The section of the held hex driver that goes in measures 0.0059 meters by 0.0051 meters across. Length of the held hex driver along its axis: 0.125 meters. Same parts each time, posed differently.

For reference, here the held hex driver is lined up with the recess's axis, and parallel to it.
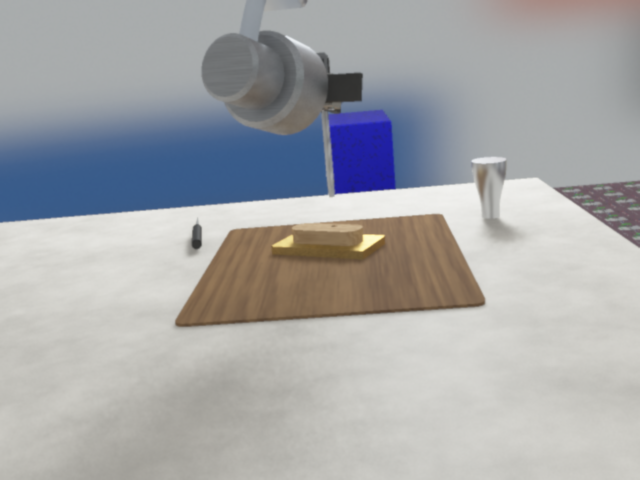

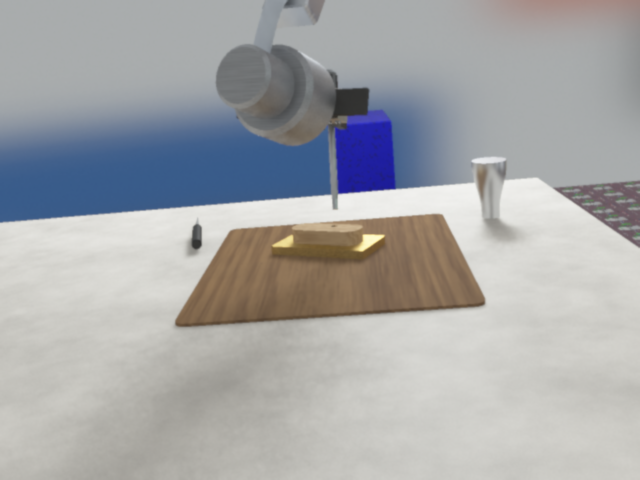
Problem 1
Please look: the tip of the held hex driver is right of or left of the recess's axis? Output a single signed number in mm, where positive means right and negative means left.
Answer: 2.1
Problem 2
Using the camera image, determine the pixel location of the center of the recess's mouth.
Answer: (334, 226)
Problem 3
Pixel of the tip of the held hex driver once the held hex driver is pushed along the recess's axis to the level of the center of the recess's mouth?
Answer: (336, 226)
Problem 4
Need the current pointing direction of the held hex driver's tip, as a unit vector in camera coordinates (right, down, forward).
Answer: [0.05, 1.00, -0.04]

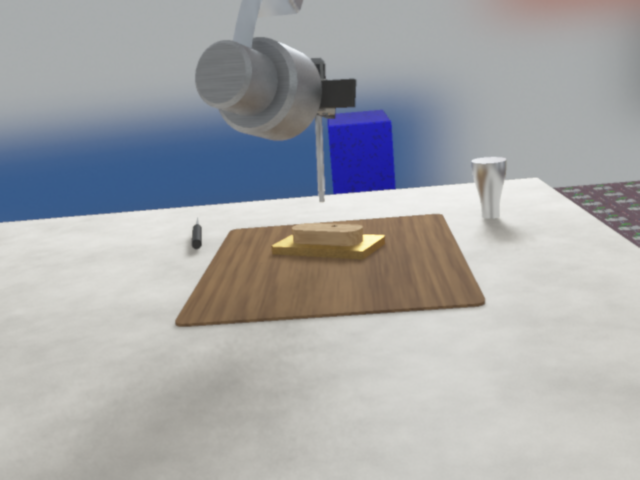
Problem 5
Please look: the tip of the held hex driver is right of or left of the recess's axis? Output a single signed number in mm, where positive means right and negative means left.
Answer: -9.2
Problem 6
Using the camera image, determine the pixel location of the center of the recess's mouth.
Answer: (334, 226)
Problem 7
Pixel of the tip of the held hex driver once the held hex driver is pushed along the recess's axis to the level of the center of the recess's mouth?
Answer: (324, 226)
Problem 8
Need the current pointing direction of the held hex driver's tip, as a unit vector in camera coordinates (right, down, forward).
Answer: [0.04, 0.97, 0.26]

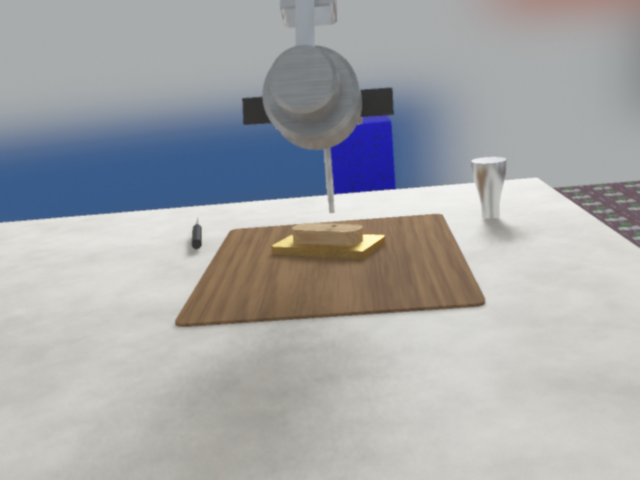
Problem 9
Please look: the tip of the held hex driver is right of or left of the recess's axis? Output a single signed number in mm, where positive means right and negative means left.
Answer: -1.2
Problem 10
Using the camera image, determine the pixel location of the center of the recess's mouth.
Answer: (334, 226)
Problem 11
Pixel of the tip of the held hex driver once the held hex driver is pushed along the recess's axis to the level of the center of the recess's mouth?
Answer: (332, 224)
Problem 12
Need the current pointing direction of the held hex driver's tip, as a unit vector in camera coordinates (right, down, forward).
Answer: [0.08, 0.97, 0.23]

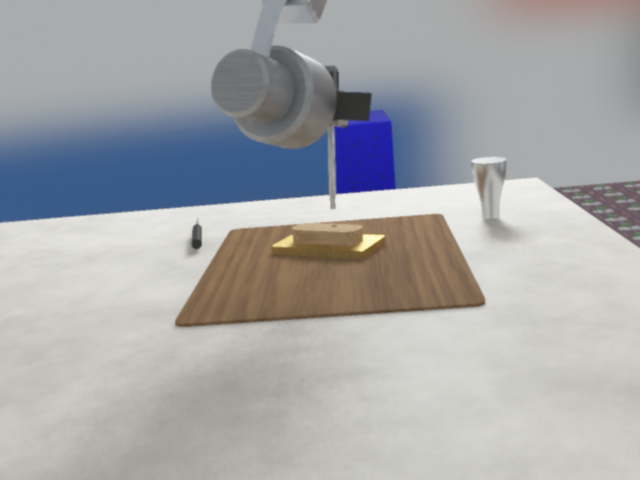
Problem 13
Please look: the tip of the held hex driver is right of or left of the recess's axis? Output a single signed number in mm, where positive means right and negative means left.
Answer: 0.0
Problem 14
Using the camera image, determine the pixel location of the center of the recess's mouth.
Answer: (334, 226)
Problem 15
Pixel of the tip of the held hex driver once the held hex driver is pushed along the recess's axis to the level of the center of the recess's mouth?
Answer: (334, 226)
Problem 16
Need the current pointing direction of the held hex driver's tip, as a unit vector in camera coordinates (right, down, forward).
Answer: [0.03, 0.96, 0.29]

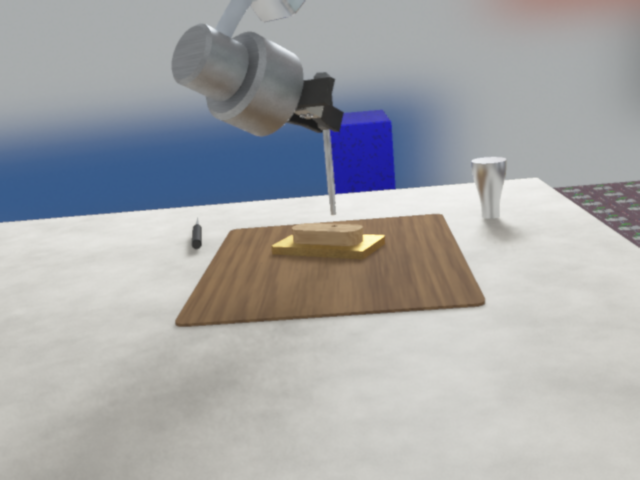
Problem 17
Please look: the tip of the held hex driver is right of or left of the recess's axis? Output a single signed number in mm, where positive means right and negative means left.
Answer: 0.1
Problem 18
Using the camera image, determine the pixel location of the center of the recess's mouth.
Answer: (334, 226)
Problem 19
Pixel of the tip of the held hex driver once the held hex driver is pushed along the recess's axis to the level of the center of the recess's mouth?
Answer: (334, 226)
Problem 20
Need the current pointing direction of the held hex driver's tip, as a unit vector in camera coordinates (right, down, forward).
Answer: [0.09, 0.96, 0.26]

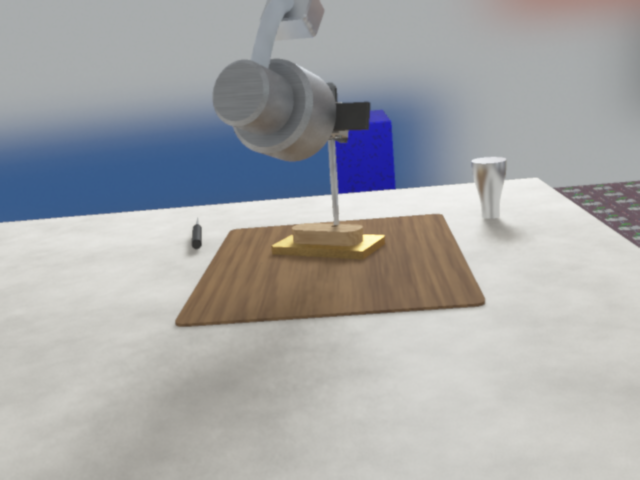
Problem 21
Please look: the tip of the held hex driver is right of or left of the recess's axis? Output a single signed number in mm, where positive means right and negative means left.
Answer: 2.1
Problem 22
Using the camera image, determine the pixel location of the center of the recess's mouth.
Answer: (334, 226)
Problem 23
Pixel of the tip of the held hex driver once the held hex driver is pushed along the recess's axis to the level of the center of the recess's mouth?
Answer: (336, 226)
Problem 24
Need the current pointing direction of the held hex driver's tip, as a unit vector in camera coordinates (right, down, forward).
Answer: [0.07, 0.98, 0.21]

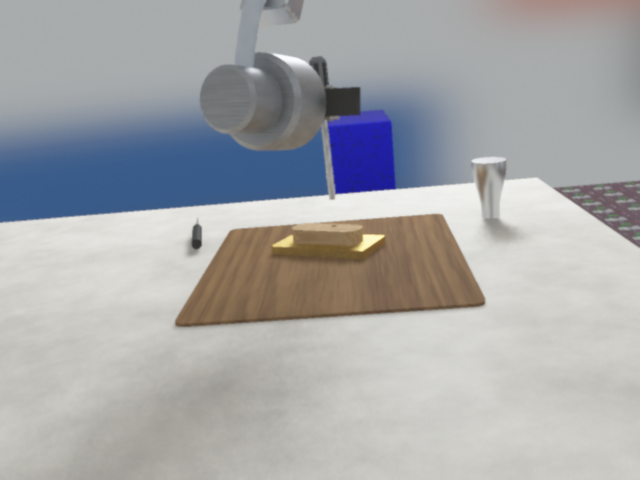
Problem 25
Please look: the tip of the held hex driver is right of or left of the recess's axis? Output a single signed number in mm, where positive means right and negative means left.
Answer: 0.4
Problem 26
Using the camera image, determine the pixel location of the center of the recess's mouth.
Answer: (334, 226)
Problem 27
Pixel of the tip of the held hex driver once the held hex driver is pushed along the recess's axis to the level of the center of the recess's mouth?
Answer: (334, 225)
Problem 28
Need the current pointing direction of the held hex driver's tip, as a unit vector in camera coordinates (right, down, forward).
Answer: [0.11, 0.95, 0.28]
